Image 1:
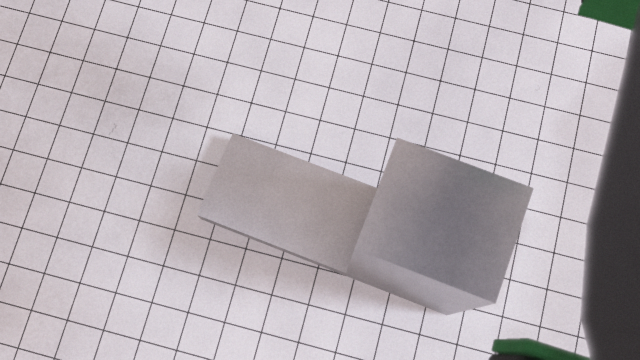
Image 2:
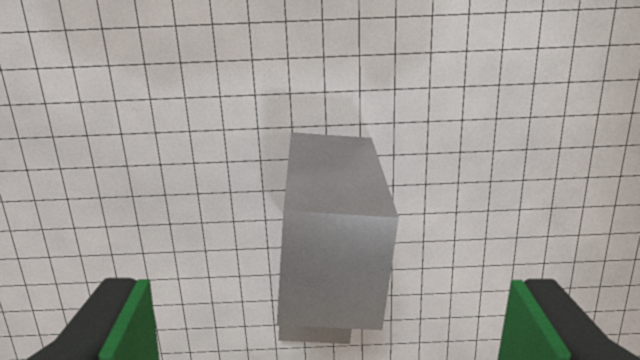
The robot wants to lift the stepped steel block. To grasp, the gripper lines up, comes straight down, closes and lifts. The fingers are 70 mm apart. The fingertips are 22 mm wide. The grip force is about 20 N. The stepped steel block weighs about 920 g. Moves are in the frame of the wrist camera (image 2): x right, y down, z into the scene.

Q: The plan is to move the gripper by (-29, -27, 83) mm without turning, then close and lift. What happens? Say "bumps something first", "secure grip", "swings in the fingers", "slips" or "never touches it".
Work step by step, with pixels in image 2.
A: Open fingertips: (143, 184) and (343, 185)
Their height above the table: 39 mm
Way in: a finger hits the stepped steel block at (352, 213).
Answer: bumps something first

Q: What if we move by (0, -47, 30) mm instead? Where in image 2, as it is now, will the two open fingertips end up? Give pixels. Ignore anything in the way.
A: (190, 111) and (464, 114)
